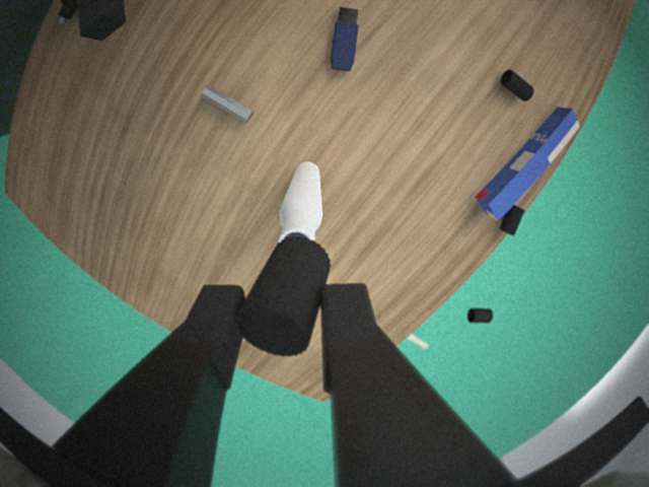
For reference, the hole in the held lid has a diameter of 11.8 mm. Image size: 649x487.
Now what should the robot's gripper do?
Swing the held lid's back end 11.1° to the right and 10.0° toward the viewer, pivoting on its leading end. Move the held lid 1.9 mm to the left. Then push it straight on.
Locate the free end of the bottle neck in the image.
(296, 245)
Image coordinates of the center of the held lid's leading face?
(301, 261)
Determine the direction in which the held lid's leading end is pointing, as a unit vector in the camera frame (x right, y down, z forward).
[0.19, -0.54, 0.82]
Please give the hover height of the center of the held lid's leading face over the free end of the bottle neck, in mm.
9.5 mm
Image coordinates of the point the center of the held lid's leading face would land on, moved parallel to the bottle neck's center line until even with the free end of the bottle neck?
(302, 245)
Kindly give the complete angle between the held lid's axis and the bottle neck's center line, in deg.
14.9°
